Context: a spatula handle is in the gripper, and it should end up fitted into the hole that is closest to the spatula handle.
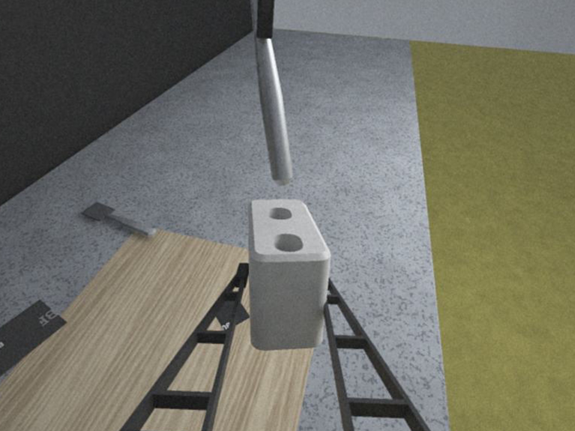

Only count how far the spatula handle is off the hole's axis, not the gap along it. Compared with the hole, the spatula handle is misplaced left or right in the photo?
Right
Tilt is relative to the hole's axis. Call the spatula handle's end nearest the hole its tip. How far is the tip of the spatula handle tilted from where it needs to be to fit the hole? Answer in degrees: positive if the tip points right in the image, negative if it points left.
+10°
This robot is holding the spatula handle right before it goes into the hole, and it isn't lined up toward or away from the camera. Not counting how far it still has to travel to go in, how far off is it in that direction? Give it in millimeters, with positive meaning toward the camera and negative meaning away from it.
-7 mm
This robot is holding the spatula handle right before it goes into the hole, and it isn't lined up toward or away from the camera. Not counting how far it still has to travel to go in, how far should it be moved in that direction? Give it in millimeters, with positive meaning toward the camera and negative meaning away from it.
+7 mm
